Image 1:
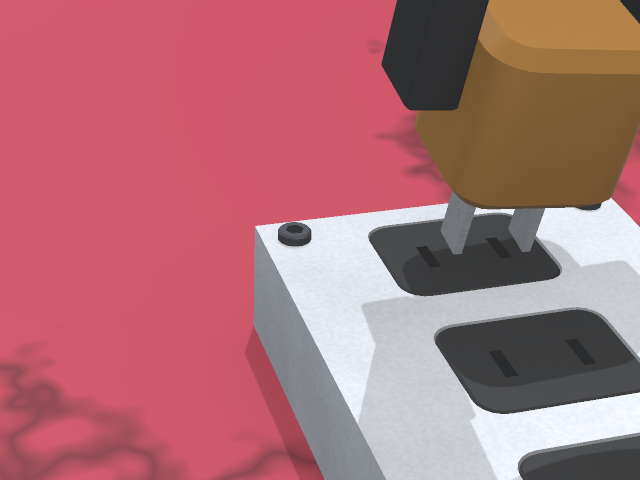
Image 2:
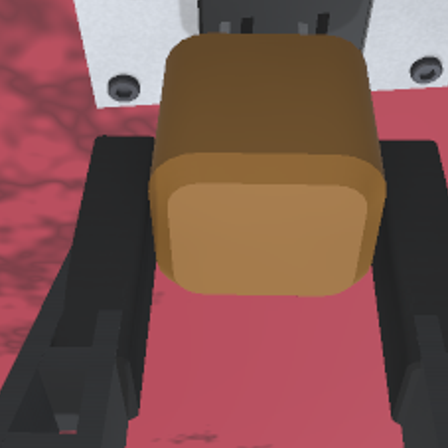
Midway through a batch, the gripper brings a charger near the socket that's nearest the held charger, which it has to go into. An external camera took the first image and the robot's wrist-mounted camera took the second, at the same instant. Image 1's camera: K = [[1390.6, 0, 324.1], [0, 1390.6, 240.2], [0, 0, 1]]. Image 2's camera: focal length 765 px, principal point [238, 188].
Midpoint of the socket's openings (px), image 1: [463, 252]
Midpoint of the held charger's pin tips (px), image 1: [484, 242]
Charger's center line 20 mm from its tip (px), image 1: [516, 145]
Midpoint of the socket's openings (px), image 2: [284, 30]
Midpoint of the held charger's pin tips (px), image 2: [263, 37]
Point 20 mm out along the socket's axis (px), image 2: [300, 122]
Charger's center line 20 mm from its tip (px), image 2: [264, 116]
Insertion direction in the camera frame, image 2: [-0.09, -0.82, 0.57]
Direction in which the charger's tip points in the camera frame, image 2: [0.02, -0.72, 0.69]
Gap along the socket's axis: 1.3 mm
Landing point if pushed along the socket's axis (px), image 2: [262, 32]
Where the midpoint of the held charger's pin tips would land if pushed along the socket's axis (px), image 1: [483, 249]

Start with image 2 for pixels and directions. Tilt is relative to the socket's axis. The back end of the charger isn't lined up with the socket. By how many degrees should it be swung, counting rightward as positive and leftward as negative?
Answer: +4.5°

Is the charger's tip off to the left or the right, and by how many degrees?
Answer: The right, 4.5°

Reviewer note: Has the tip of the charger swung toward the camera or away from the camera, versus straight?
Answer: The tip has swung 10.1° away from the camera.

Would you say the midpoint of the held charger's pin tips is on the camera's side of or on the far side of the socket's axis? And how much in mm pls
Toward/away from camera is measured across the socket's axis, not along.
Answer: 0.6 mm to the camera's side

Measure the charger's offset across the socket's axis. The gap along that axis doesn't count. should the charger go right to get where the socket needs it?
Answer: yes

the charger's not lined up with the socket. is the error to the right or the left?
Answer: to the left

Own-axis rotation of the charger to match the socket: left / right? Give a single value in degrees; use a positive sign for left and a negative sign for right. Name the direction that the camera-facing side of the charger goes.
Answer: 0.0

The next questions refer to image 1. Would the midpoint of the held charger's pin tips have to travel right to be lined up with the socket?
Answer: No

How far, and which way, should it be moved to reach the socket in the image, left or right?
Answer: 3.3 mm left
